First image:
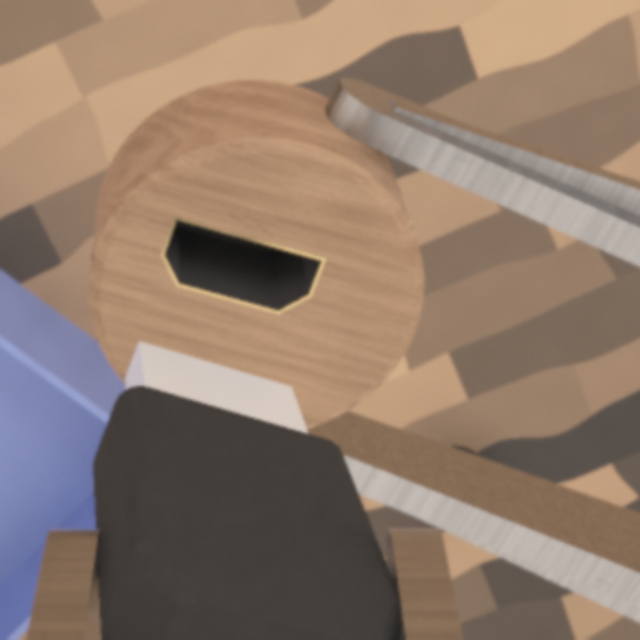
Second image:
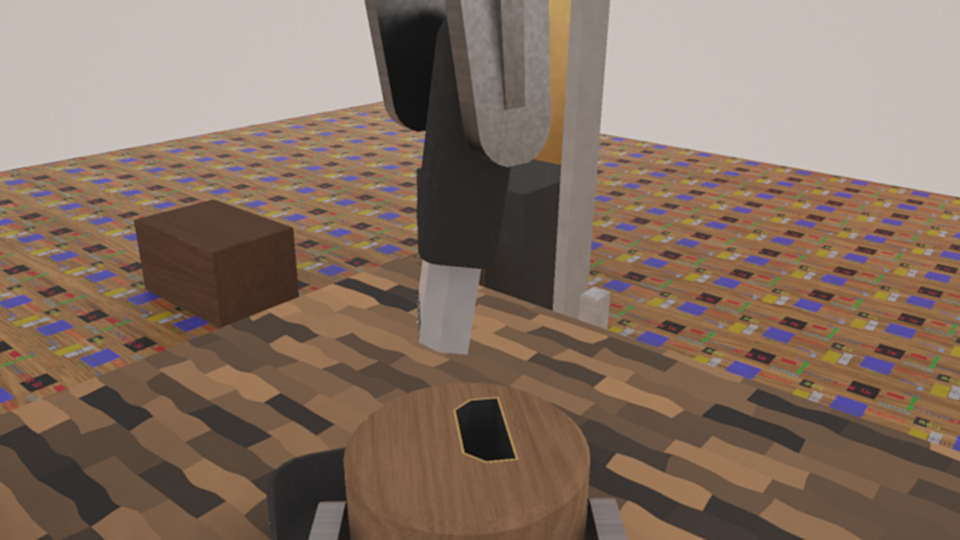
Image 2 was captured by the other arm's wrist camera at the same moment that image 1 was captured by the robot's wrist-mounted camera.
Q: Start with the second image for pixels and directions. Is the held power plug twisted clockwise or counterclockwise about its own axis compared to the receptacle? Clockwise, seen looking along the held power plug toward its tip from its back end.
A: clockwise
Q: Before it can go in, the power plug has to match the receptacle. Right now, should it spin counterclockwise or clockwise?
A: counterclockwise
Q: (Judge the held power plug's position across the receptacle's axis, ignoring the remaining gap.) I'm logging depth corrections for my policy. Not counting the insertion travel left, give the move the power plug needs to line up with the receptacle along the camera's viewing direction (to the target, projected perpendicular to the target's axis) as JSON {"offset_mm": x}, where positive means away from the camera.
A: {"offset_mm": -2}
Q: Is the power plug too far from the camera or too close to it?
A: Too far from the camera, by 2 mm.
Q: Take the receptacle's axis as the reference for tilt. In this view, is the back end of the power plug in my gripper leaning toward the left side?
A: No
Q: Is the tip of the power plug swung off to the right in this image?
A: No.
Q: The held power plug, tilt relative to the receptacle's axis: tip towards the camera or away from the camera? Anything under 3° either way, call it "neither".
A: neither
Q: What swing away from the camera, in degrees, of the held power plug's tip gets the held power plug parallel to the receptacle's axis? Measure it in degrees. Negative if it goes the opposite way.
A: -1
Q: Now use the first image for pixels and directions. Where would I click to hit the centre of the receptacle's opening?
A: (239, 268)
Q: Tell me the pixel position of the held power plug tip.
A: (204, 393)
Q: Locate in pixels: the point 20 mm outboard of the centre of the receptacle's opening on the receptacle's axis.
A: (246, 346)
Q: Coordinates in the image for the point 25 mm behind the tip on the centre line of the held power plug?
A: (226, 494)
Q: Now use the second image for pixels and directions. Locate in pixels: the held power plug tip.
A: (440, 326)
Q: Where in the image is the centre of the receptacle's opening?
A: (482, 428)
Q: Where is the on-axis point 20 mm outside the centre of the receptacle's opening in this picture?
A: (482, 334)
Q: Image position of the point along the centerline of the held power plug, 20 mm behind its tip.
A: (454, 223)
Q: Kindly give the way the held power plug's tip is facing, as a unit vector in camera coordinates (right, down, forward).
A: [-0.14, 0.91, 0.39]
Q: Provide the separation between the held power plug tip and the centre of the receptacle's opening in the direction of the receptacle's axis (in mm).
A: 21
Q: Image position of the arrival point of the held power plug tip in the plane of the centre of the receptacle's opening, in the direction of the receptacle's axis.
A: (442, 423)
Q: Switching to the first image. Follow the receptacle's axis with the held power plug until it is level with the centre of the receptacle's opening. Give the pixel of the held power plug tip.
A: (201, 310)
